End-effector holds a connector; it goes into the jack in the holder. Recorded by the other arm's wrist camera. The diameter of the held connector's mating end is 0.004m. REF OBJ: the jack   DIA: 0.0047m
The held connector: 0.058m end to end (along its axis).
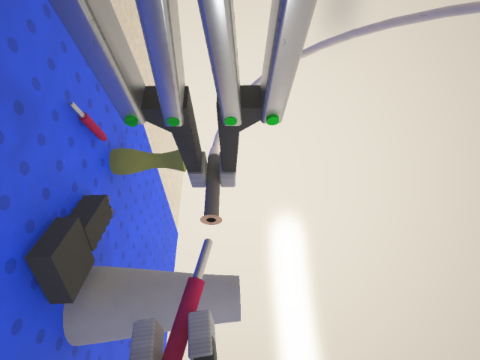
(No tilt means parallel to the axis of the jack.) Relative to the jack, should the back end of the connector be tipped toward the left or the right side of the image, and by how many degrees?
Toward the right side, 14 degrees
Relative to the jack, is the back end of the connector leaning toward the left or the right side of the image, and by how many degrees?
Toward the left side, 14 degrees
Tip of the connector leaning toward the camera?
Yes
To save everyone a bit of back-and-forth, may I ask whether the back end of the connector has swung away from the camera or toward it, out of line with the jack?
Away
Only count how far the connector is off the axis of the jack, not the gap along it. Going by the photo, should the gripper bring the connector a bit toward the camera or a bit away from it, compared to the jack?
A bit away from the camera, 3.4 mm.
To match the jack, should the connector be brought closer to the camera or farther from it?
Farther
